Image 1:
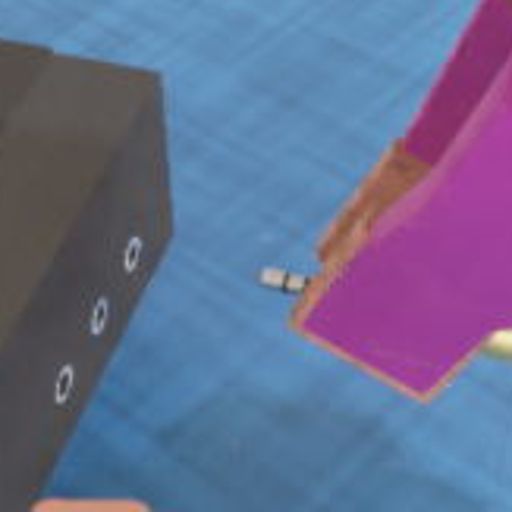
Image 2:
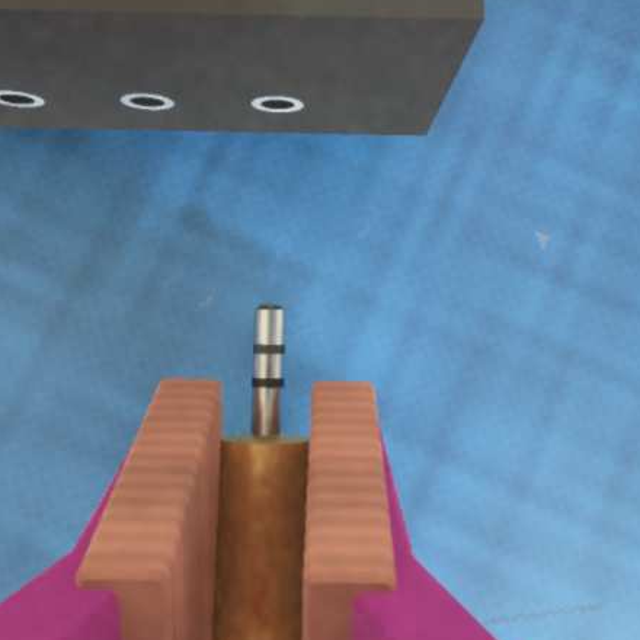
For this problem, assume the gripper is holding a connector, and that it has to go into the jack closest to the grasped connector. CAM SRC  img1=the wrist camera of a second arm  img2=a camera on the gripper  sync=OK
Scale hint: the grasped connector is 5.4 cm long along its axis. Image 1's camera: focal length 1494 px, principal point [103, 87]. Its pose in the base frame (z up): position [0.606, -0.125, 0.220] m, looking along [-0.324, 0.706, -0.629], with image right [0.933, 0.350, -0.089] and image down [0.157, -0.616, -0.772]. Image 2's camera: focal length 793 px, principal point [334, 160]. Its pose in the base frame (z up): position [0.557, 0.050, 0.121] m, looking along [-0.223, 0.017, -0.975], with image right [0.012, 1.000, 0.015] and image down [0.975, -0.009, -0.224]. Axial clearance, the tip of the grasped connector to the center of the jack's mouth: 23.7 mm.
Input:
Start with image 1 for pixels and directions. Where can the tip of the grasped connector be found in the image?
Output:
[260, 277]
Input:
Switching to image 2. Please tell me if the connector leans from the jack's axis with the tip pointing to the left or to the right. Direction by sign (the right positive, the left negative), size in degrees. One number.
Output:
0
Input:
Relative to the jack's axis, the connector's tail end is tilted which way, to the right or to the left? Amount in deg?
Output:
0°
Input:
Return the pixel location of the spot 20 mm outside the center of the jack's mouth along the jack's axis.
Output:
[271, 273]
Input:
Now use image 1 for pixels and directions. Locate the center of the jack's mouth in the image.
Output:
[132, 254]
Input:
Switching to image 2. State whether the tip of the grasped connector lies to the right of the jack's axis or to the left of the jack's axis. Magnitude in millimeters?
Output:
0.0 mm
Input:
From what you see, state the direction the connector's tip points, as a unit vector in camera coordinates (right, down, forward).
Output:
[0.02, -0.97, 0.22]
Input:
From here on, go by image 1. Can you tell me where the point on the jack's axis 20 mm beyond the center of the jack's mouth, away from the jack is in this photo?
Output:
[240, 278]
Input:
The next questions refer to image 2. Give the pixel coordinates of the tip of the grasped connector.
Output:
[270, 305]
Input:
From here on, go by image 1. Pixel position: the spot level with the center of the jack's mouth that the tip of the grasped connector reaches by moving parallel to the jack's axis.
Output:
[132, 247]
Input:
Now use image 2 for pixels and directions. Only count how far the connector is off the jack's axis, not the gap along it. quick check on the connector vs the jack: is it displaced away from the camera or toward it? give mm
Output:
toward the camera, 1.5 mm
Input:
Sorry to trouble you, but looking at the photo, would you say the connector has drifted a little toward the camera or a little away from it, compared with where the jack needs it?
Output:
toward
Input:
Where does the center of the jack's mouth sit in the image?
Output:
[277, 104]
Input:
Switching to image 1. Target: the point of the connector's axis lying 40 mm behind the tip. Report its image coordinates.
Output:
[498, 330]
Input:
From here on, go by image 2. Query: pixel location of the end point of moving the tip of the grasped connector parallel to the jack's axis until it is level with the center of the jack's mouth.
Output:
[277, 100]
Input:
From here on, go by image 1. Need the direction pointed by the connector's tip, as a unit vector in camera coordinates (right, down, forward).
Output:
[-0.92, -0.18, 0.34]
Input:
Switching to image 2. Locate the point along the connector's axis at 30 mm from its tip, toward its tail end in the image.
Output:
[260, 603]
